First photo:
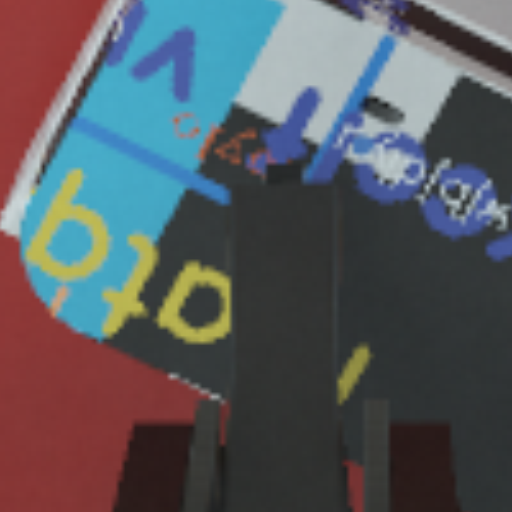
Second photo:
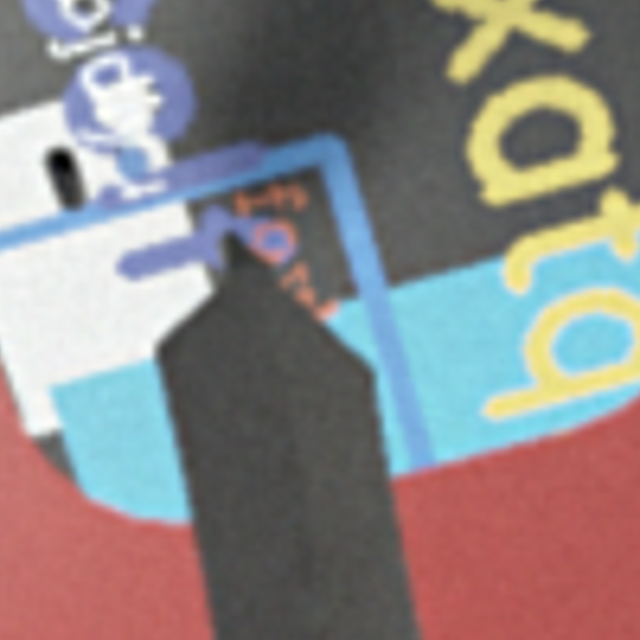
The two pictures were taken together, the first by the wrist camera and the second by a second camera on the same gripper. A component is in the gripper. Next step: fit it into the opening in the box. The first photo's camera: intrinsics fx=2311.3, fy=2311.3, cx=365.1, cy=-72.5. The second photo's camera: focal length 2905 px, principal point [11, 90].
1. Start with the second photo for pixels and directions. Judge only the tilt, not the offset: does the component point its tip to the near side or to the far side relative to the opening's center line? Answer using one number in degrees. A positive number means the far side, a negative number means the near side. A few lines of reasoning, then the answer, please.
Tip at [243, 254]
30 mm back along its center line: [302, 562]
If it were straight, that would be at [310, 581]
The difference has a component of 20.0 px to the near side
At about 17.79 px/mm, that's 20.0 / 17.79 = 1.1 mm
Its rear end leans asin(1.1 / 30) = 2° that way, so its tip points to the far side
So: +2
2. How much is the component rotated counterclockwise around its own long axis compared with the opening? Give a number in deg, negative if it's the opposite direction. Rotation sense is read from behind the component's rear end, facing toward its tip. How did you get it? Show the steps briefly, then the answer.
Across its tip, its midline runs from [234, 263] to [253, 246]
Matched to the opening, that would run from [231, 258] to [256, 251]
So it's rolled about 28° counterclockwise
So: +28
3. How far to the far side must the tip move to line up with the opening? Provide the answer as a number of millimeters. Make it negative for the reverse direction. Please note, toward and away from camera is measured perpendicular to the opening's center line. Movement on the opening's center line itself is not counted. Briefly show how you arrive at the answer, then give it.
The second photo: tip at [243, 254], opening at [66, 178]
The first photo: tip at [284, 170], opening at [381, 111]
Let g be the gap along the axis, d the offset away from the second photo's camera, and s the offset to the right in the second photo
s ≈ 9.1 mm
In the second photo it looks 5.1 mm out along the axis: 0.48 g + 0.88 d - 0.05 s = 5.1
In the first photo it looks 5.3 mm out along the axis: 0.35 g - 0.57 d + 0.74 s = 5.3
Solving: g = 3.3 mm, d = 4.5 mm
So: -4.5
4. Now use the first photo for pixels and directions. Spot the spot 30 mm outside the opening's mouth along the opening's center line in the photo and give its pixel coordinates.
[384, 241]
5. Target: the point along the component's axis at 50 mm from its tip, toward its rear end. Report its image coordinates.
[284, 442]
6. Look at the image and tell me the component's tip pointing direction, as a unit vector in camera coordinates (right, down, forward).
[-0.03, -0.29, 0.96]
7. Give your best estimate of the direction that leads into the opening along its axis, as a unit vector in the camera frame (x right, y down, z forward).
[0.00, -0.28, 0.96]
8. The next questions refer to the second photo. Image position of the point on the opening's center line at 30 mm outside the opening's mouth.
[96, 487]
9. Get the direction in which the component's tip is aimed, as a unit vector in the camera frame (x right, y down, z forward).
[-0.02, -0.42, 0.91]
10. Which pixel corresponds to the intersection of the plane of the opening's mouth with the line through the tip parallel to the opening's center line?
[237, 225]
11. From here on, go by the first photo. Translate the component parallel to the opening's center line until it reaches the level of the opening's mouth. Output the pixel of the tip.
[285, 156]
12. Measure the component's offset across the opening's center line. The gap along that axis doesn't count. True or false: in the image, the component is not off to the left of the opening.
False
